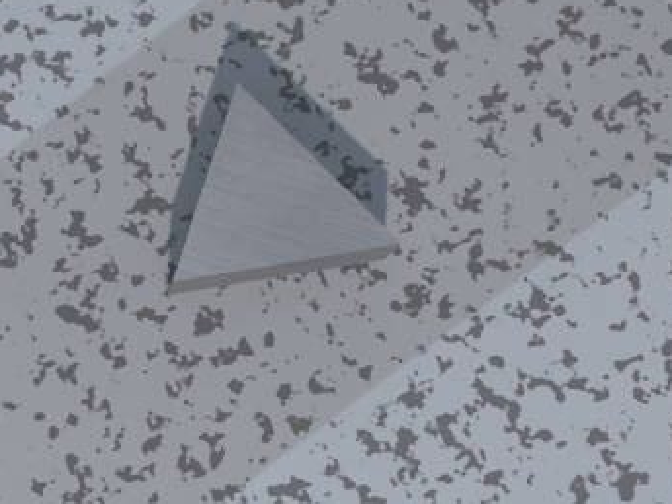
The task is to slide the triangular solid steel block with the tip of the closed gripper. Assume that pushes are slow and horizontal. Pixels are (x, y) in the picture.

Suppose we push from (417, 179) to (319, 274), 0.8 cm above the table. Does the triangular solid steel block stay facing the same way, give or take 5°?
No
